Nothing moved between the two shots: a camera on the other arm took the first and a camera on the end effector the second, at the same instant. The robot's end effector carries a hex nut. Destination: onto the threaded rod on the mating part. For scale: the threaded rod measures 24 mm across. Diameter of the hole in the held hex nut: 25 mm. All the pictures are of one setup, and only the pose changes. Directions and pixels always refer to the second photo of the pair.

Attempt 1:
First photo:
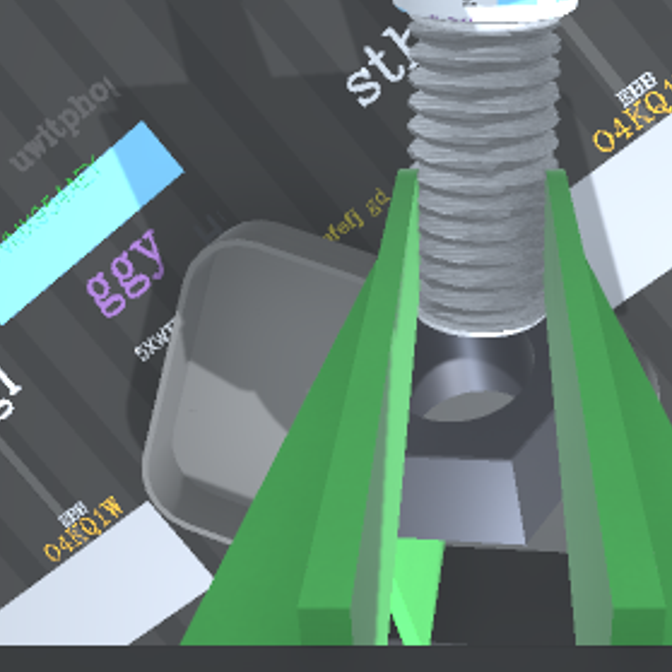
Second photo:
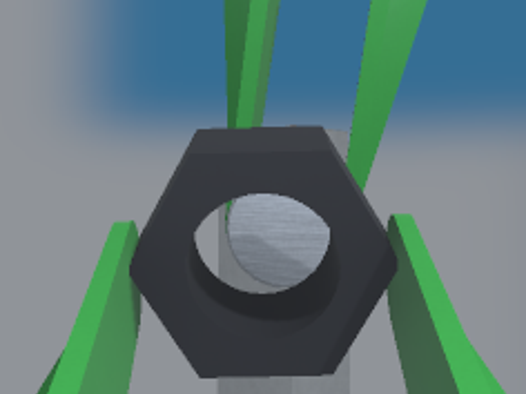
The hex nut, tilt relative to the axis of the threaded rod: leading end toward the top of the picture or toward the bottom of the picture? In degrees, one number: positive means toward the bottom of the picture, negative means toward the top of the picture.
-16
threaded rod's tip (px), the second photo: [284, 228]

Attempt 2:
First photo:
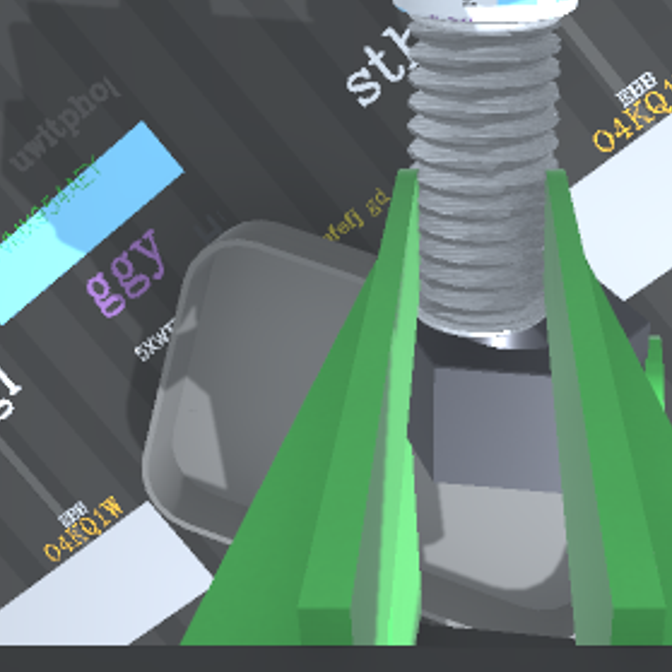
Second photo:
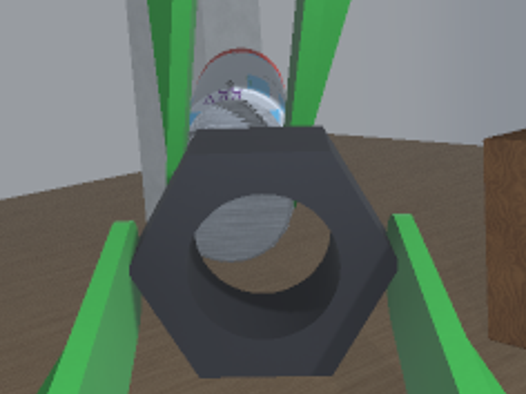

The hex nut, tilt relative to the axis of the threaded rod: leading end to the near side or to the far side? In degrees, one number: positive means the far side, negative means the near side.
0
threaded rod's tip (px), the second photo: [230, 204]
